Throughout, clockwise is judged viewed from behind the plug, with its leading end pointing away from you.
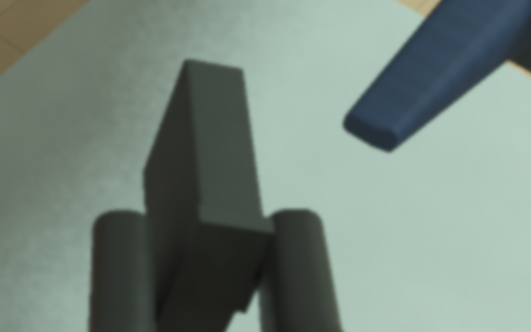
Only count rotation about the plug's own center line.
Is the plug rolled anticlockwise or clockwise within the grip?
clockwise
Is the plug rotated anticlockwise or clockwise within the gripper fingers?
clockwise
